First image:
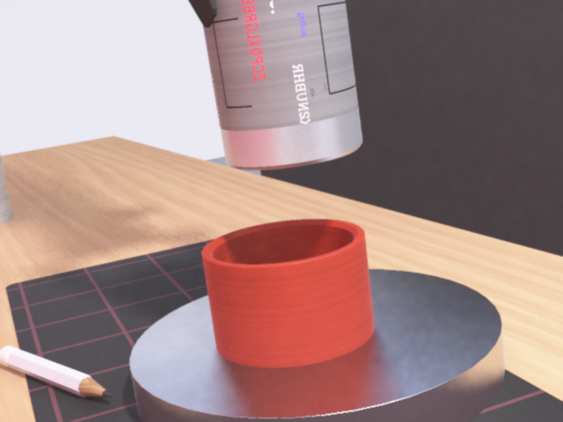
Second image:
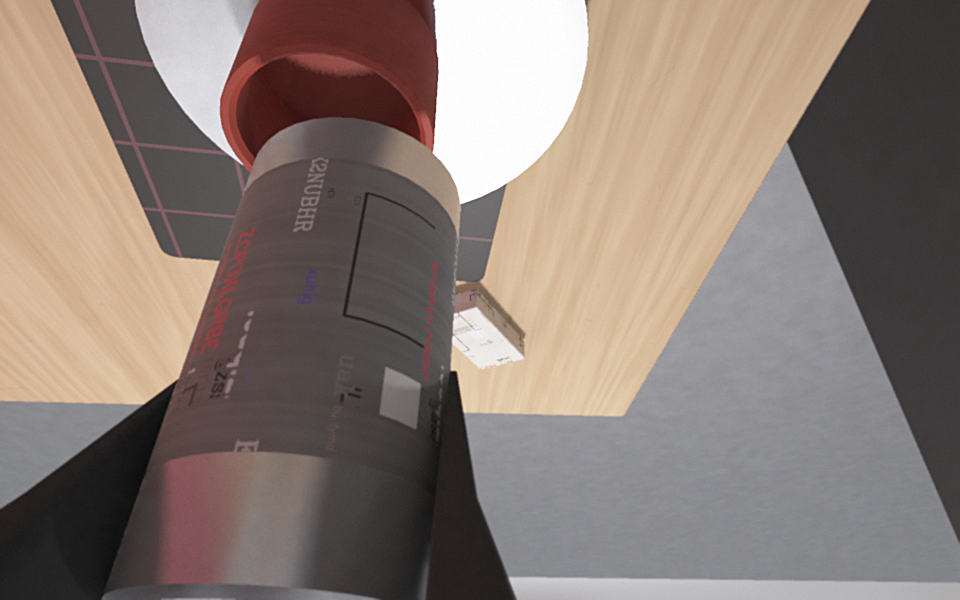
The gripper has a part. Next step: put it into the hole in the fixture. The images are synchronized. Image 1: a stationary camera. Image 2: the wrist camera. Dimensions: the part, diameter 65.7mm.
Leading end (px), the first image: (294, 154)
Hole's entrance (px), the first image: (282, 240)
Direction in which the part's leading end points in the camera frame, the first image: [0.15, 0.96, 0.24]
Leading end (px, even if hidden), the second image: (359, 196)
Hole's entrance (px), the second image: (329, 138)
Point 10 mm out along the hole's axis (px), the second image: (325, 157)
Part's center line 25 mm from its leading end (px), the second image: (347, 256)
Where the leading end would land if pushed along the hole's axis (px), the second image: (371, 121)
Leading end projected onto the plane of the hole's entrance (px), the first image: (303, 229)
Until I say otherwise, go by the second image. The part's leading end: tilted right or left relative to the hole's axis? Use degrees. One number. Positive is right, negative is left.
1
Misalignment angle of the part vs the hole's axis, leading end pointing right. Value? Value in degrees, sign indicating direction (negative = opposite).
1
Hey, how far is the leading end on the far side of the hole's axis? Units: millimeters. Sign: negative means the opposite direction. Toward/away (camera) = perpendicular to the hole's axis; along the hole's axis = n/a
-12.5
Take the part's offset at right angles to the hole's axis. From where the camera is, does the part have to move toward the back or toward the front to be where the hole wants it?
back
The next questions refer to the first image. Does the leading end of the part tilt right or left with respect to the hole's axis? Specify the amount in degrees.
1 degree right
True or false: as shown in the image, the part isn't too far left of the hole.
True
